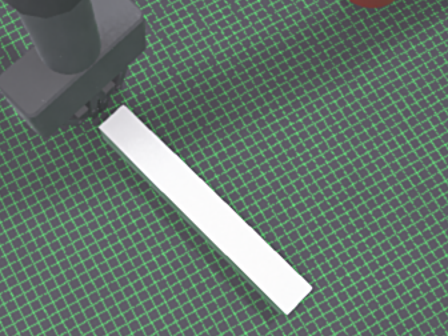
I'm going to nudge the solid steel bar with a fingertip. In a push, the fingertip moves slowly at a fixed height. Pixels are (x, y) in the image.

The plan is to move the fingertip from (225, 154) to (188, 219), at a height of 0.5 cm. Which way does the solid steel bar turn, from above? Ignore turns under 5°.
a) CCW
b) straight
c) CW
a
